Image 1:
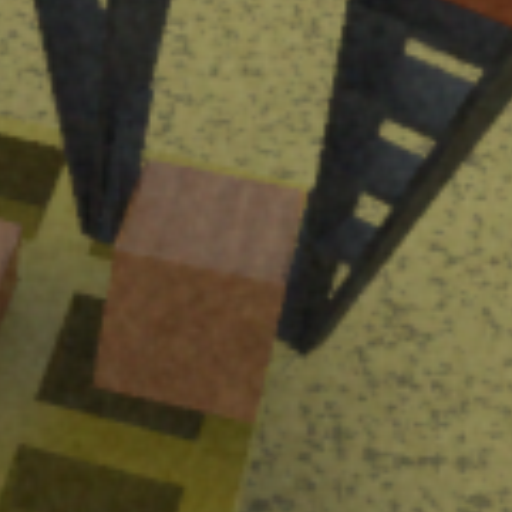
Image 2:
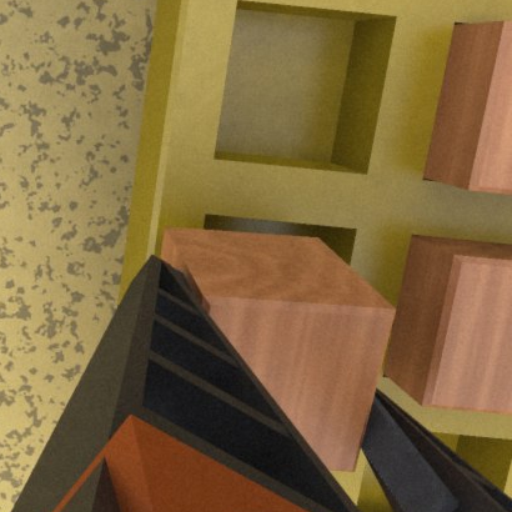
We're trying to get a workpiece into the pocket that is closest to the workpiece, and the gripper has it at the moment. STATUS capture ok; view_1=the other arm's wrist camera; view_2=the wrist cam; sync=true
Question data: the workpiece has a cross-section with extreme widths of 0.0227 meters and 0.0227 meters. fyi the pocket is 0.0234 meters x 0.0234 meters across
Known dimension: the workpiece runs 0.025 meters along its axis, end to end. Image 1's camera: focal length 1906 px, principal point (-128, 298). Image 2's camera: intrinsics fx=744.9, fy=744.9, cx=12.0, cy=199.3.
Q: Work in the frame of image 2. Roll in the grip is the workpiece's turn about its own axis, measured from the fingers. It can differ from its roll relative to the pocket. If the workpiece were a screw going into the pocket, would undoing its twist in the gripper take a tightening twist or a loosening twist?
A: It would take a tightening twist of 28 degrees.
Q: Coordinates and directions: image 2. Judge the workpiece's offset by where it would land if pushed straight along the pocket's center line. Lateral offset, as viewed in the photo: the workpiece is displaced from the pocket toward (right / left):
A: Left
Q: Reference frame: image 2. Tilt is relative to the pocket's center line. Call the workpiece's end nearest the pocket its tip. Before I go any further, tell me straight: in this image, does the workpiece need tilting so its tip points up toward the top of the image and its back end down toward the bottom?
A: No
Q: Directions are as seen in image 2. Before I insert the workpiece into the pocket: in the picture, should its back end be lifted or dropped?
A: Lifted
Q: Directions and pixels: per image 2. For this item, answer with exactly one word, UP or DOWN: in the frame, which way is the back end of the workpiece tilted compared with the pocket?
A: DOWN
